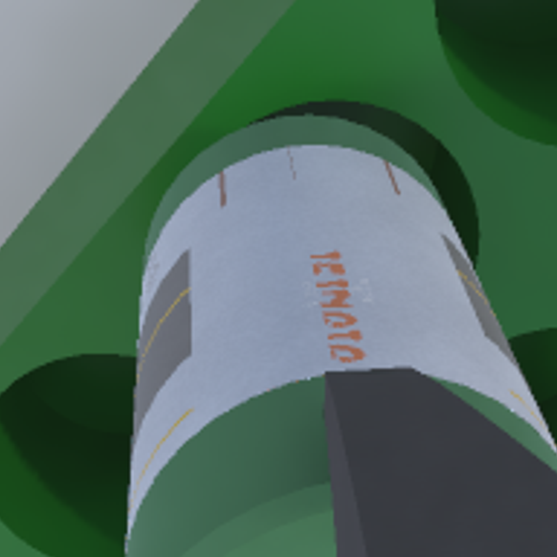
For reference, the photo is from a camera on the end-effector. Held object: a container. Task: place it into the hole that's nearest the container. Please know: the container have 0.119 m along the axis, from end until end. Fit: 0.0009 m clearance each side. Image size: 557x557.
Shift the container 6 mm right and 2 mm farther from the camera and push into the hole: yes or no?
No. Swing the container's back end 2° left and 3° farther from the camera, pivoting on its leading end. Then make that move, and push it straight in.

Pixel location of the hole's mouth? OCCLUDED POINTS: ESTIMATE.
(324, 257)

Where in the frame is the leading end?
(296, 271)

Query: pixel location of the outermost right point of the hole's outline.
(479, 233)

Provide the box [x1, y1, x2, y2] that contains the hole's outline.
[171, 100, 479, 388]

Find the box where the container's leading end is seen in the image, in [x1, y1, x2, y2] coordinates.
[154, 124, 439, 397]

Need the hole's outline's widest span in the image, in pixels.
311 px

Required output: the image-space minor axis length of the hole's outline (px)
283 px

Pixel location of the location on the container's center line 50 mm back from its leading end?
(320, 401)

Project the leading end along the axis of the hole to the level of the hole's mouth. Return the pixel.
(294, 249)

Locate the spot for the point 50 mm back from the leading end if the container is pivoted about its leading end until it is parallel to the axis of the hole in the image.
(311, 419)

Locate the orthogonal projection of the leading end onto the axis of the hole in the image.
(327, 278)
